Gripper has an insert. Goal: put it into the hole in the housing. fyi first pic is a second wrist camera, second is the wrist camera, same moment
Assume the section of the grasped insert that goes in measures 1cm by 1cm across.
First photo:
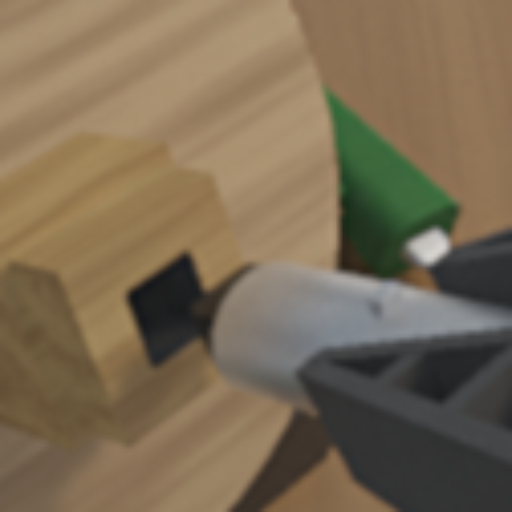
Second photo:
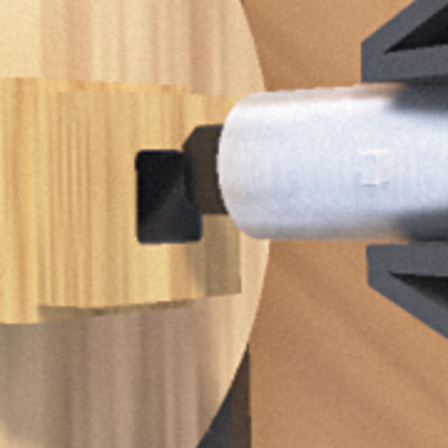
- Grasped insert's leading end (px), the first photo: (215, 314)
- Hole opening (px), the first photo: (171, 309)
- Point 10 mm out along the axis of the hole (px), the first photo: (227, 323)
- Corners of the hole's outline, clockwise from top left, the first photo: (124, 294), (189, 250), (215, 324), (153, 369)
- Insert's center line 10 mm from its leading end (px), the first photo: (273, 329)
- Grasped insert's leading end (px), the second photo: (203, 168)
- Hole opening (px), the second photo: (169, 196)
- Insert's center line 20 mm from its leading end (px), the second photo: (340, 164)
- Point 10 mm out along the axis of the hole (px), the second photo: (233, 195)
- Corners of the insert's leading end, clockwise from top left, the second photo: (181, 141), (220, 138), (224, 193), (185, 198)
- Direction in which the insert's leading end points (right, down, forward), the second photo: [-0.76, 0.02, 0.64]
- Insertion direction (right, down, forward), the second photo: [-0.76, 0.03, 0.65]
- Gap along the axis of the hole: 3.6 mm
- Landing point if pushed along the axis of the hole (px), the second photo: (180, 169)
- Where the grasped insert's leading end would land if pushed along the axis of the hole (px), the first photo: (196, 309)
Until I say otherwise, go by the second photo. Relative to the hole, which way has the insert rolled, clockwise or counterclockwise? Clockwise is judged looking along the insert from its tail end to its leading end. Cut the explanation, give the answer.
Counterclockwise
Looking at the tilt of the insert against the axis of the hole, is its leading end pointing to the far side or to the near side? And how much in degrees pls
0°
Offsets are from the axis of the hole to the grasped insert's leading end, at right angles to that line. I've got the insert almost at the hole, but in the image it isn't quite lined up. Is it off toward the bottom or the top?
top
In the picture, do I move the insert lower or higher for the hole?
Move it lower in the picture.
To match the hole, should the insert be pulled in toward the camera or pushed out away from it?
Pulled in
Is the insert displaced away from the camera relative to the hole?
Yes
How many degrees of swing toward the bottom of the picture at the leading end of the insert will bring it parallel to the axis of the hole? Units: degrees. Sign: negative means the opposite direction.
0
